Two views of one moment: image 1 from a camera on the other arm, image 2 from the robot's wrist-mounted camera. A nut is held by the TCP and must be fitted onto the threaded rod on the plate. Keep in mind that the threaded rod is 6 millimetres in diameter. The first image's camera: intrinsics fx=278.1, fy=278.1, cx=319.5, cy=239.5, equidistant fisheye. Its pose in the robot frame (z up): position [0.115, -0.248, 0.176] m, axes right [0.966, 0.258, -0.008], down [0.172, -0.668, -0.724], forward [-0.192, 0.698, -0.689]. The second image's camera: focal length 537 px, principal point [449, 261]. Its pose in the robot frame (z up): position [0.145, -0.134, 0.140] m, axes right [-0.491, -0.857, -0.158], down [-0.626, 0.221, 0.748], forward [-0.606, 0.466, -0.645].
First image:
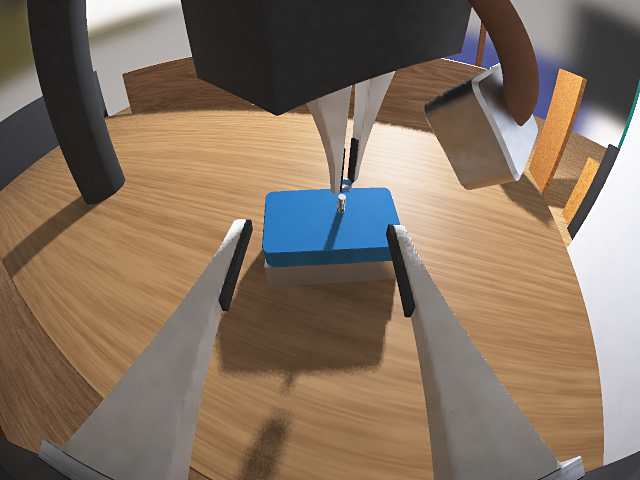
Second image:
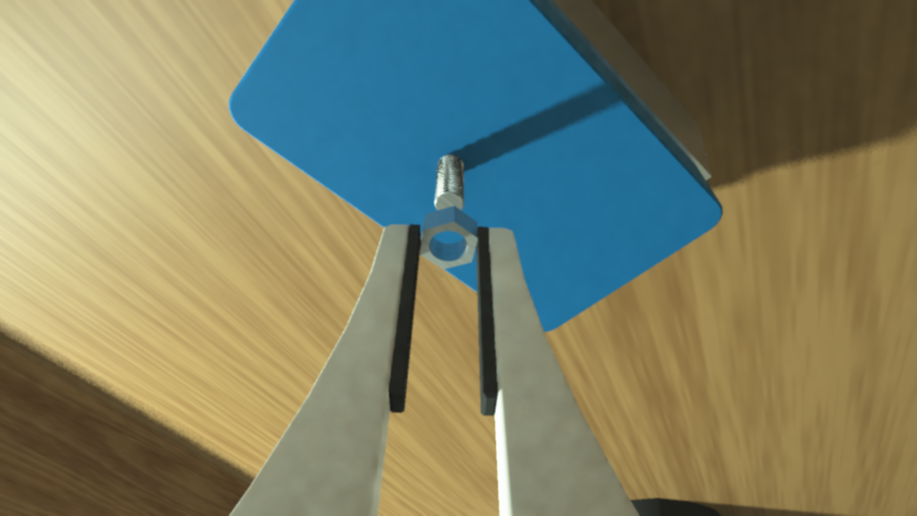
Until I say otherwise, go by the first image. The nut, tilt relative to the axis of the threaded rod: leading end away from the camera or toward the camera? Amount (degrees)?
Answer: 0.0 deg
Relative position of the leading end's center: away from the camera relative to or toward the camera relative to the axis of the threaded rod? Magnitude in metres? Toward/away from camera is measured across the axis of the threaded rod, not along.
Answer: toward, 0.0008 m
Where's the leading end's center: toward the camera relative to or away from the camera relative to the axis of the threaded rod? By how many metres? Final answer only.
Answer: toward, 0.0008 m
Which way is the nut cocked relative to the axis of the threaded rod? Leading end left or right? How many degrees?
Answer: 0.0 deg
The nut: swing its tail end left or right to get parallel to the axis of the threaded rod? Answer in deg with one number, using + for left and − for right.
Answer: 0.0
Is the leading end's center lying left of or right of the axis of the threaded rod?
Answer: right
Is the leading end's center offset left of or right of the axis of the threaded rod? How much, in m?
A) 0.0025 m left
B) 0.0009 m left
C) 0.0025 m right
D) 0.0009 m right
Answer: D
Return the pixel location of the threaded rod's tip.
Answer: [342, 196]
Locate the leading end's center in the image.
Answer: [344, 188]
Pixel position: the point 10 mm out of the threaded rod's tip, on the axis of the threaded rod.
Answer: [342, 186]
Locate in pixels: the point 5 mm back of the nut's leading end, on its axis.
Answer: [344, 182]
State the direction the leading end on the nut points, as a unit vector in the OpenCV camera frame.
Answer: [0.00, 0.57, 0.82]
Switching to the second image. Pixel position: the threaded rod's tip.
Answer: [449, 204]
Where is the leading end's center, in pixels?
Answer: [448, 229]
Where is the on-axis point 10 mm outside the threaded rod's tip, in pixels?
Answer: [448, 235]
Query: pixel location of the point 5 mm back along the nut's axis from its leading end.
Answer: [448, 246]
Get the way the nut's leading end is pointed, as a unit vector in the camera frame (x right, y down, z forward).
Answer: [0.02, -0.65, 0.76]
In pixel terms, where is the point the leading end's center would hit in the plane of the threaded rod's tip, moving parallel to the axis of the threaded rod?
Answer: [449, 199]
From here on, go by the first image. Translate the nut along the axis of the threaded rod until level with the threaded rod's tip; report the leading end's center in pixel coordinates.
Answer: [343, 197]
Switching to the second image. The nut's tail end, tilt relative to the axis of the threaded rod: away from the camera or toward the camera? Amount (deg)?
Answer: 0.0 deg
